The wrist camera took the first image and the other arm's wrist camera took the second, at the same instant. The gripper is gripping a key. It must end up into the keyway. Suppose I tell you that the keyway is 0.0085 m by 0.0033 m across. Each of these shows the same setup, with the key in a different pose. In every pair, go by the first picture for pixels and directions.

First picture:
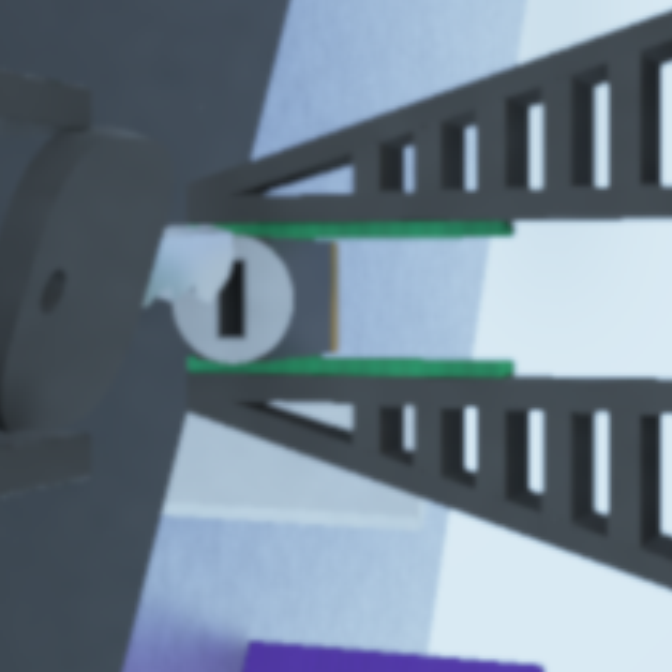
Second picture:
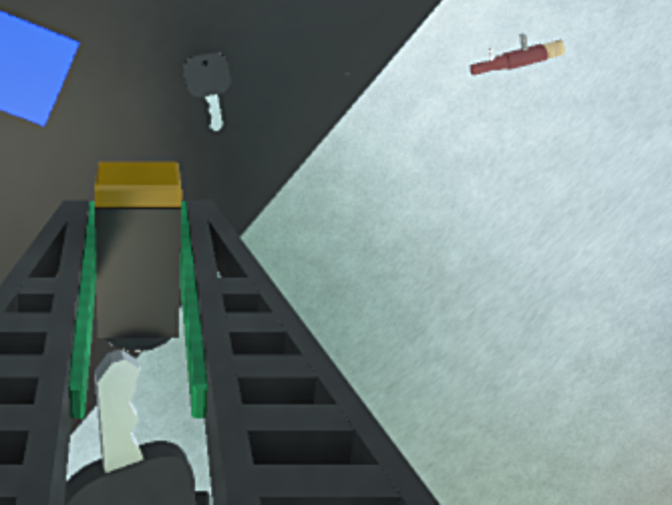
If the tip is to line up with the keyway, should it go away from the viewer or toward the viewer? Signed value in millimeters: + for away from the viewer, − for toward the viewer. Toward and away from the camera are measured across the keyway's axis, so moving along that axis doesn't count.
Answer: 0.9
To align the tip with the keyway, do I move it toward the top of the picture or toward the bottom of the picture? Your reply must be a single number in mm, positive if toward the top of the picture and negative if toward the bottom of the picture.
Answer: -3.7
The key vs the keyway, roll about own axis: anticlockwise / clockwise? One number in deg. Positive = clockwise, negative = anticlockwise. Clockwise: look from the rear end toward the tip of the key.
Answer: 19
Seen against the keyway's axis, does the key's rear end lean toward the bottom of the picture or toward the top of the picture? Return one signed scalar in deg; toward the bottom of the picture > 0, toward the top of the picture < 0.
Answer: 3
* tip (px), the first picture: x=219, y=263
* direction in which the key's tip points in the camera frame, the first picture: [0.31, -0.05, 0.95]
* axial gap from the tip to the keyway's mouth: 6.6 mm

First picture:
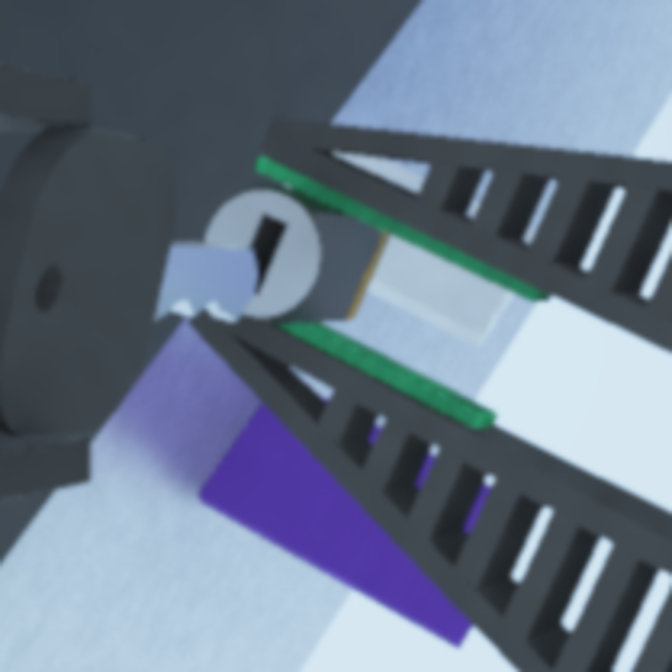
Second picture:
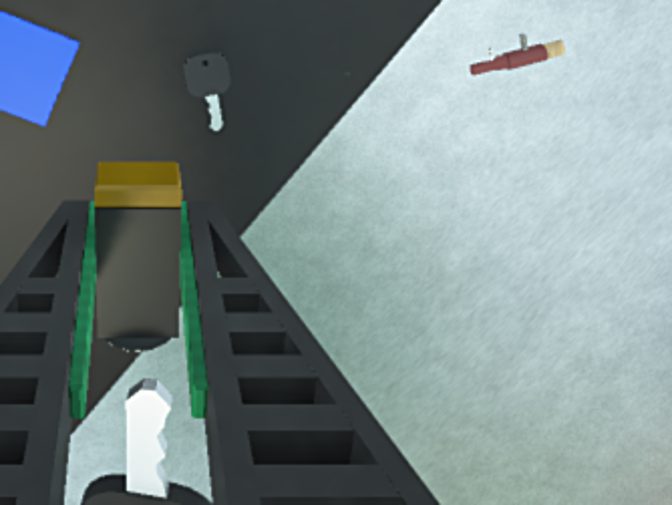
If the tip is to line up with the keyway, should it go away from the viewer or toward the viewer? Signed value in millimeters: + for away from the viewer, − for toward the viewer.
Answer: 2.4
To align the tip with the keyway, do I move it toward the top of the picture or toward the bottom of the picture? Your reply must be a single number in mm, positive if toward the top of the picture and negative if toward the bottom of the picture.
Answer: 3.2
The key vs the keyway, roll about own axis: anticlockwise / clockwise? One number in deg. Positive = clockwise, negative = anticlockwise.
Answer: -10
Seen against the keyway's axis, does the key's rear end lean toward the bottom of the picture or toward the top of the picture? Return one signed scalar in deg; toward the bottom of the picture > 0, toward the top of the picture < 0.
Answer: 0
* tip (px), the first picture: x=244, y=283
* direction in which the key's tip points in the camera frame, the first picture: [0.38, 0.00, 0.93]
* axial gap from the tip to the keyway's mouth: 10.0 mm

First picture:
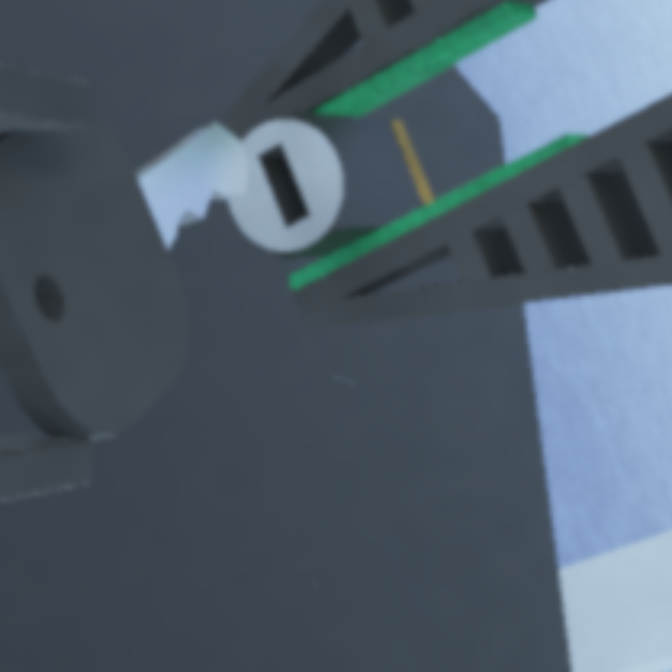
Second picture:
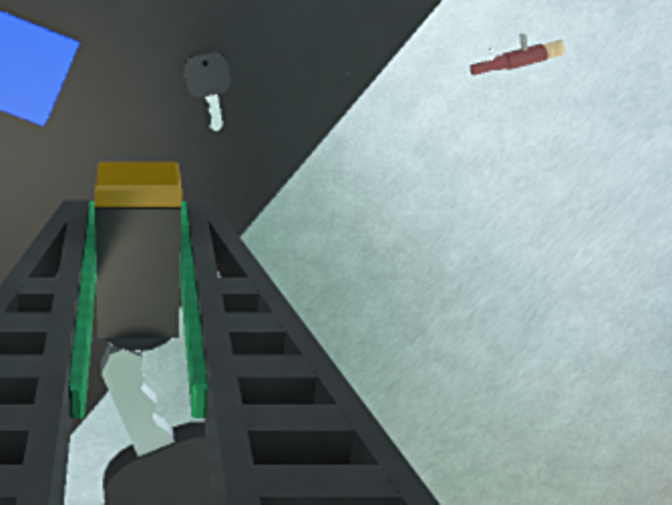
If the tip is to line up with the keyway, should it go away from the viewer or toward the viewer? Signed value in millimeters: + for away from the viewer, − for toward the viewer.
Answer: -2.6
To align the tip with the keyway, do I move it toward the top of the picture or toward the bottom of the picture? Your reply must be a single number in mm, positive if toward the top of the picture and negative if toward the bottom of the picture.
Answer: -3.0
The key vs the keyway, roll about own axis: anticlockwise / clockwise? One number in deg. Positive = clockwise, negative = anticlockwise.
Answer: 9
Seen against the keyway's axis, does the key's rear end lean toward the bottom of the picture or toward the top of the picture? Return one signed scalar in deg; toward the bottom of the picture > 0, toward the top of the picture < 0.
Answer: 17
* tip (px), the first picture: x=232, y=154
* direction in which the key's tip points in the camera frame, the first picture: [0.35, -0.34, 0.88]
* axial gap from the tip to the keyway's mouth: 6.4 mm

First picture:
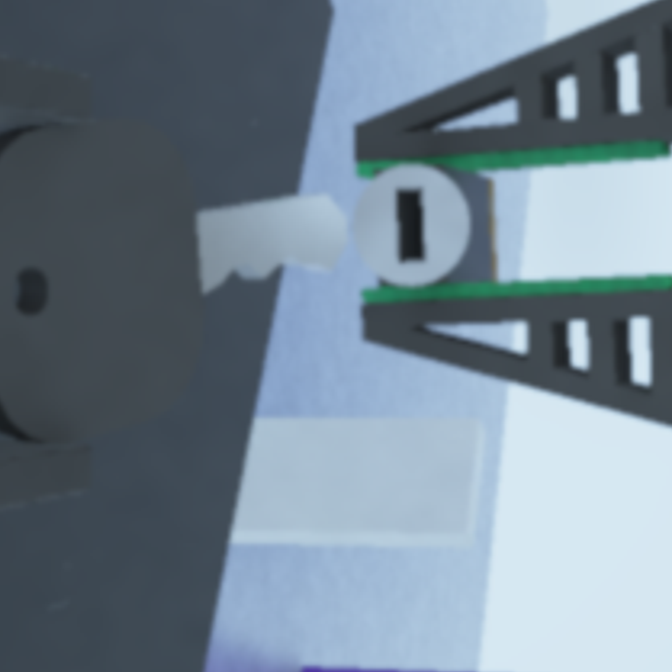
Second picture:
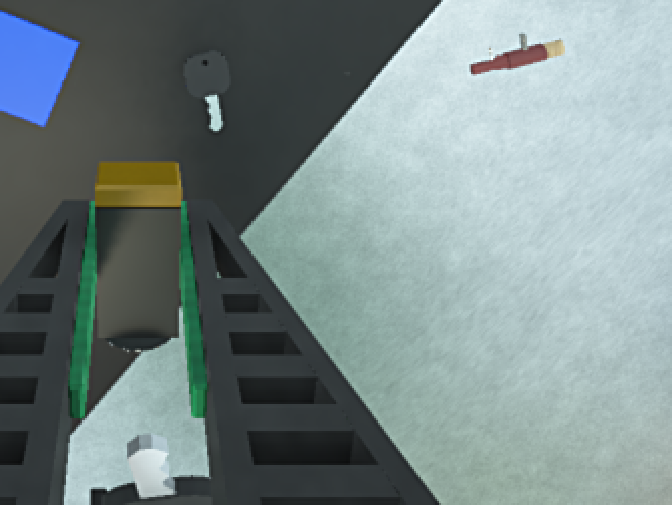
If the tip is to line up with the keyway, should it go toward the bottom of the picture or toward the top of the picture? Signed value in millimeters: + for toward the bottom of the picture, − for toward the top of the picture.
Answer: -1.3
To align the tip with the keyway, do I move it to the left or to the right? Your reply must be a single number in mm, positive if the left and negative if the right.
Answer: -0.4
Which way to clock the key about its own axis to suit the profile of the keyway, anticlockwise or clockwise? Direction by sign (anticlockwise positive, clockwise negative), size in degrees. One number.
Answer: 3
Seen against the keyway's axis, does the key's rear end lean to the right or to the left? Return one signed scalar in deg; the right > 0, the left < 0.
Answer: -19
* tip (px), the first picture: x=337, y=229
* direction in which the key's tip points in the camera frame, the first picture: [0.62, -0.14, 0.78]
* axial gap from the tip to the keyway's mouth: 26.9 mm
